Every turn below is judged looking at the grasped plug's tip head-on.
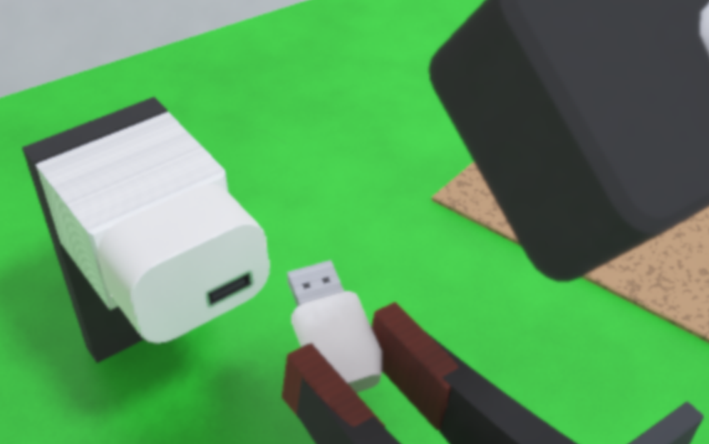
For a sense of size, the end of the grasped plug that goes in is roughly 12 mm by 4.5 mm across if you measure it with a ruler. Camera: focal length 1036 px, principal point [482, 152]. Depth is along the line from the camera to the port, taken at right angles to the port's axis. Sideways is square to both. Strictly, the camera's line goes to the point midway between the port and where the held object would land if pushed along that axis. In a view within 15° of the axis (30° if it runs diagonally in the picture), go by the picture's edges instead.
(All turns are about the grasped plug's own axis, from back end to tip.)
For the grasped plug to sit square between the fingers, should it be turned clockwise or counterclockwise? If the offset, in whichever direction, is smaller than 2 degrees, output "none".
counterclockwise

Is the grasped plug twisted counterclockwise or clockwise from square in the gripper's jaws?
clockwise
